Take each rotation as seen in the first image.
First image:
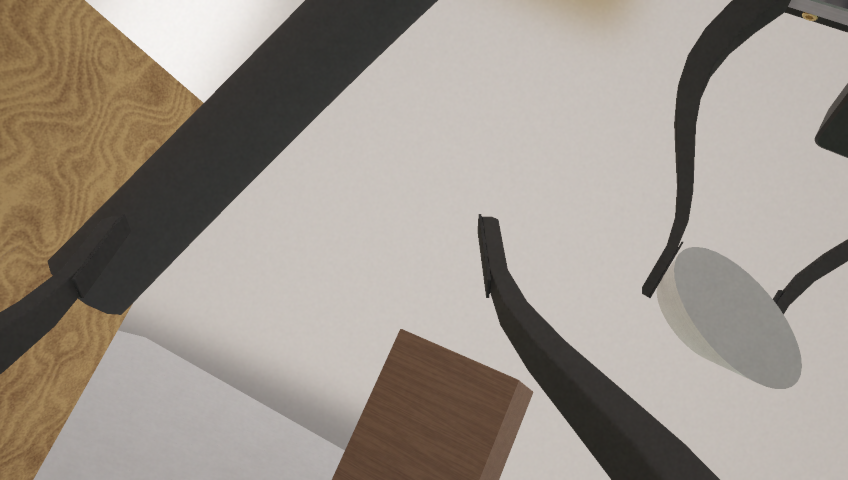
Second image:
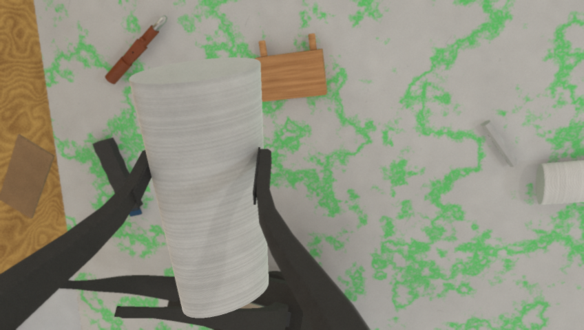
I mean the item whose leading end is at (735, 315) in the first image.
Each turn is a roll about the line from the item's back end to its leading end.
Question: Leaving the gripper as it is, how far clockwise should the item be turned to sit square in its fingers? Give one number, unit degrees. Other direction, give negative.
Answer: -26
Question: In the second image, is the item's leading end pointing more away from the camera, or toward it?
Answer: away
